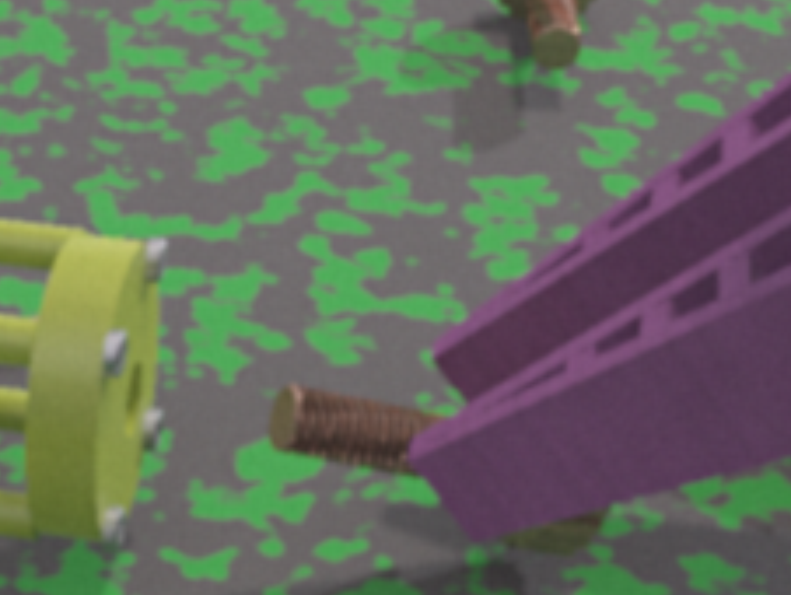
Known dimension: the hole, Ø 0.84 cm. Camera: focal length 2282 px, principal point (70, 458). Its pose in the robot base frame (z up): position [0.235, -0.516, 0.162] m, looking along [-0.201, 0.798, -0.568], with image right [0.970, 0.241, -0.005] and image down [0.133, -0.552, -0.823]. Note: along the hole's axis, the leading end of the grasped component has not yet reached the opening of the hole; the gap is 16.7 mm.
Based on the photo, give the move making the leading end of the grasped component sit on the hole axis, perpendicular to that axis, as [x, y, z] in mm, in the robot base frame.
[0.0, 0.0, 0.0]
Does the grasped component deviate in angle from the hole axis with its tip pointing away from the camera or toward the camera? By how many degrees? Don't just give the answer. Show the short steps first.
If it were straight, the grasped component would be seen about 83° from end-on
It's seen about 112° from end-on
Its back end leans 112 - 83 = 29° away from the camera, so its tip points toward the camera
=> Toward, 29°
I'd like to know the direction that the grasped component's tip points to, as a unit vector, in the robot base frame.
[-0.88, -0.36, 0.31]
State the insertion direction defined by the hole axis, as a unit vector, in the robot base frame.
[-1.00, 0.00, 0.00]
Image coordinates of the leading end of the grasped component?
(281, 417)
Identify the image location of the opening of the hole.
(134, 398)
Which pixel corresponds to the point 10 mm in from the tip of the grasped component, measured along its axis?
(363, 433)
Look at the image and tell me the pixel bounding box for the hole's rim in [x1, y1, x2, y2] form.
[125, 361, 142, 435]
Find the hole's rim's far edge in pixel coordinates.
(140, 399)
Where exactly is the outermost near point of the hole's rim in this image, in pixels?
(127, 397)
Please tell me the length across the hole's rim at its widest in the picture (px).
75 px
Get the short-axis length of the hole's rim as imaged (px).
13 px
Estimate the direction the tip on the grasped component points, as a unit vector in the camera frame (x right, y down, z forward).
[-0.94, -0.17, -0.29]
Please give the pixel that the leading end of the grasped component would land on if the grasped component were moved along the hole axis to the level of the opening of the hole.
(134, 398)
